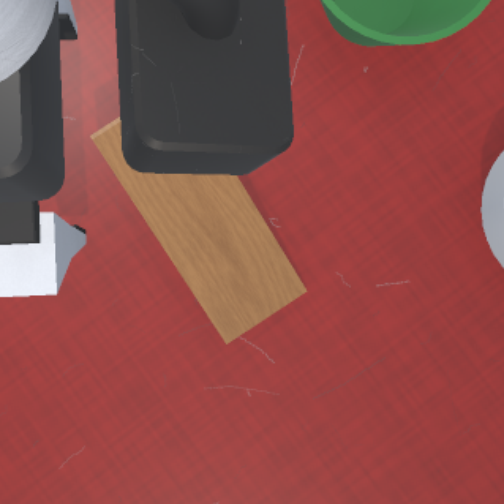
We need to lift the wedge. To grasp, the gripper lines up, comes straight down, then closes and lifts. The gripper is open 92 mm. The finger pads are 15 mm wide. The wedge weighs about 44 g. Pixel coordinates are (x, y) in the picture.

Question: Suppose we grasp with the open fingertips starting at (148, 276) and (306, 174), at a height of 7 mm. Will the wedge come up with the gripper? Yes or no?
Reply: Yes
